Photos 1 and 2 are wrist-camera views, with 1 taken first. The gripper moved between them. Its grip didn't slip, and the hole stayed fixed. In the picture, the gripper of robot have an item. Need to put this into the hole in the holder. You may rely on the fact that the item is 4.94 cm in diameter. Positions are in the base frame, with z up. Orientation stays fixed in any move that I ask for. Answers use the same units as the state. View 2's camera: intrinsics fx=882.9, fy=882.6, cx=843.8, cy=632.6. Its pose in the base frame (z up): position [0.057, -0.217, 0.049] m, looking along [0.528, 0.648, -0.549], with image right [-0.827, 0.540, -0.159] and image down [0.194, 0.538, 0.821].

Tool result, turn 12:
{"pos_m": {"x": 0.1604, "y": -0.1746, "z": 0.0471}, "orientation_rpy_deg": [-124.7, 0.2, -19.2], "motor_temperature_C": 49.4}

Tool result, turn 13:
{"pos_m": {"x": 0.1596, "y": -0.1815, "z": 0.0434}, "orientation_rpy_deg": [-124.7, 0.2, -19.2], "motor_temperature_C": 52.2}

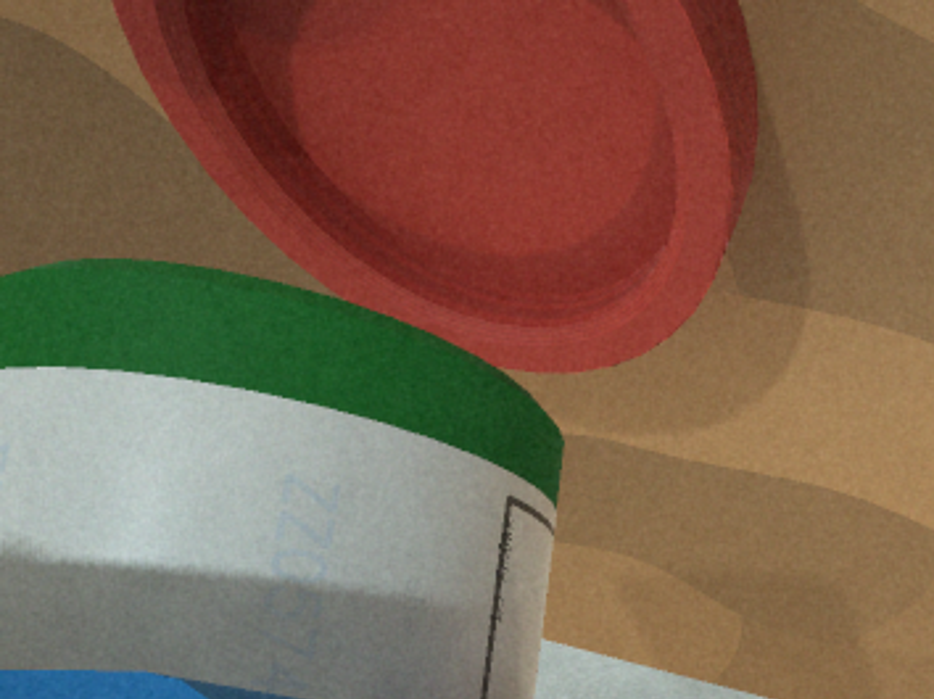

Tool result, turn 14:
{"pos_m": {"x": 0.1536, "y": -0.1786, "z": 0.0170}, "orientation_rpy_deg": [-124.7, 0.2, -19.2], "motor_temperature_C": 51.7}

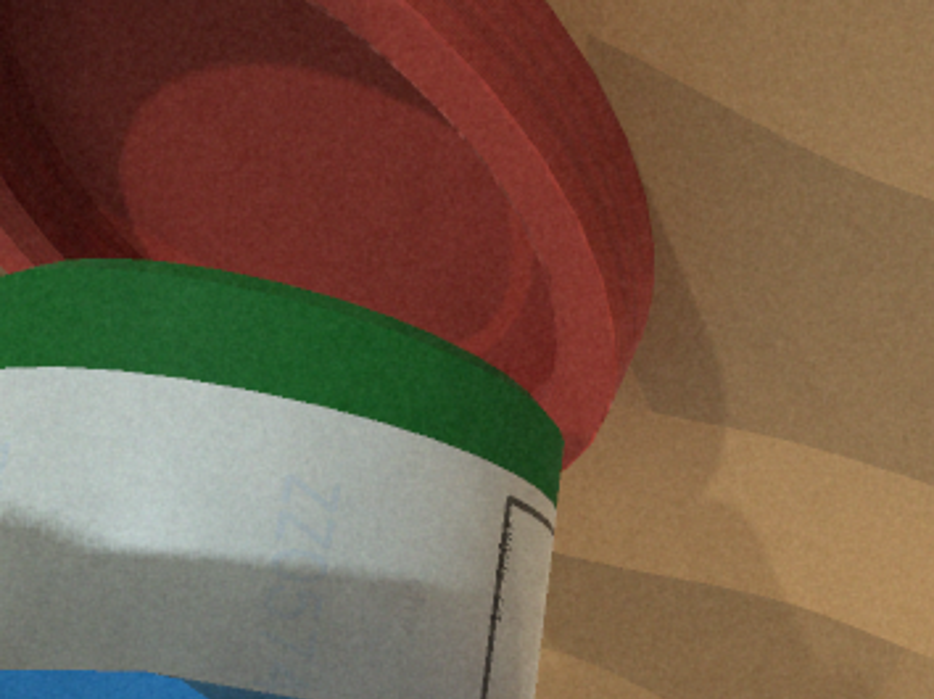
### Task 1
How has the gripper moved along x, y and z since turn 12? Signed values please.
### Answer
{"x": -0.0068, "y": -0.0040, "z": -0.0301}

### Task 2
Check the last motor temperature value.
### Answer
51.7 C

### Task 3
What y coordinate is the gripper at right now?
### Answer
-0.1786

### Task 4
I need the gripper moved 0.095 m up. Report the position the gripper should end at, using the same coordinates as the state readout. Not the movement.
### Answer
{"x": 0.1536, "y": -0.1786, "z": 0.1120}
